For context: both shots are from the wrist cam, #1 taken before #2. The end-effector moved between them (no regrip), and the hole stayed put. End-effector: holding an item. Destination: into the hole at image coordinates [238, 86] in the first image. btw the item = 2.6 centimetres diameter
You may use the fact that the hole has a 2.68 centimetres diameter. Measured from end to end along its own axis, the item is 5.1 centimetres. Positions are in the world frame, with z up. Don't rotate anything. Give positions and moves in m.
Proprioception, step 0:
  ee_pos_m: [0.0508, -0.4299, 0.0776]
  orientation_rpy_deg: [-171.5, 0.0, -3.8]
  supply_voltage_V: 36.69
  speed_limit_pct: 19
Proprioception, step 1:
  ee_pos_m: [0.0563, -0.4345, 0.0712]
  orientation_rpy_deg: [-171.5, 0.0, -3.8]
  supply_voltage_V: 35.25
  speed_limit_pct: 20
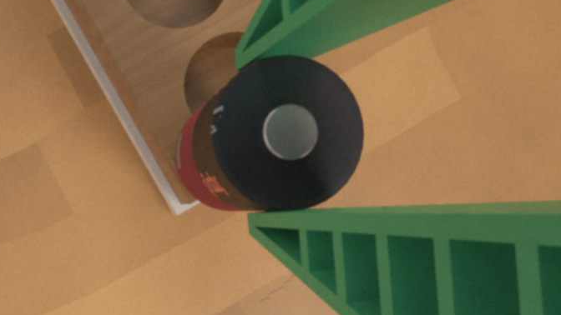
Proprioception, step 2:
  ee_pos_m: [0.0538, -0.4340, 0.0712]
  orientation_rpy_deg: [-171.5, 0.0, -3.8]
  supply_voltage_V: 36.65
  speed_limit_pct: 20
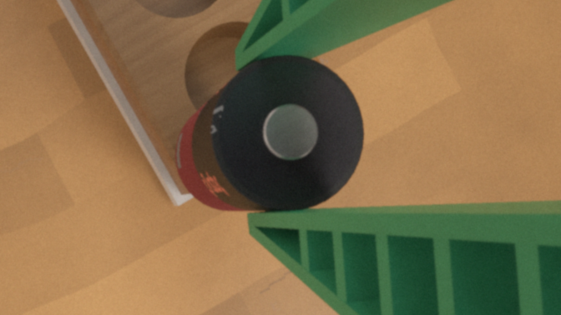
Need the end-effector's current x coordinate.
0.0538
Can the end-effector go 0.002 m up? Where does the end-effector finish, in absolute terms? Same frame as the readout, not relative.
[0.0538, -0.4340, 0.0732]
